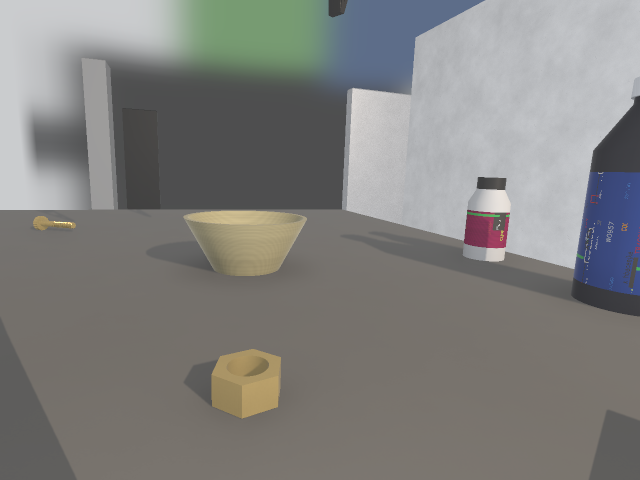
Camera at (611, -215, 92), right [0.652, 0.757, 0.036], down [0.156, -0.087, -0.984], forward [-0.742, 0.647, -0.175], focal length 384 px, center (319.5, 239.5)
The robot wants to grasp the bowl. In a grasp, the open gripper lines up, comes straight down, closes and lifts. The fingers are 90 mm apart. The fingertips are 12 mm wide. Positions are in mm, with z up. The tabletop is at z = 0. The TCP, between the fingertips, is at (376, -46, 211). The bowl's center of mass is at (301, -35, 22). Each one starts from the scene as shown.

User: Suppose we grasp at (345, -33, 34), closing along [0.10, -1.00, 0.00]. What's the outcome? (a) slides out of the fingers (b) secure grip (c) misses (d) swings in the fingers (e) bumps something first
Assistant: a

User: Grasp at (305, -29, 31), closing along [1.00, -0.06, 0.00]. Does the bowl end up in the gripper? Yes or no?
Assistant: No
